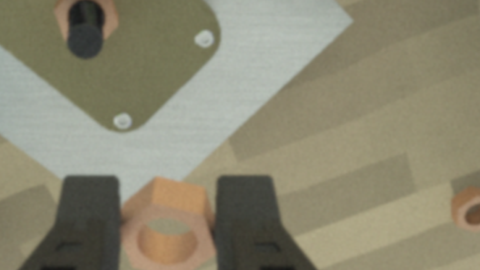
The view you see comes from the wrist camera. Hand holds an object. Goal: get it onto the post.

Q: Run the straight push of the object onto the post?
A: No. Tilt the object's tail end 9° to the right and 5° toward the viewer, pivoting on its leading end. Move the object 13.7 mm to the left and 6.4 mm toward the viewer. Then guide it straight on.
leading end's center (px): [170, 213]
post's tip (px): [85, 42]
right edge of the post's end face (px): [103, 41]
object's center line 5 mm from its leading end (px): [167, 234]
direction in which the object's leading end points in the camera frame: [0.08, -0.61, 0.79]
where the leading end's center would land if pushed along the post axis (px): [150, 68]
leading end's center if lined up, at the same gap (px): [77, 180]
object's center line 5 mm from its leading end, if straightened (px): [173, 231]
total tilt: 10°
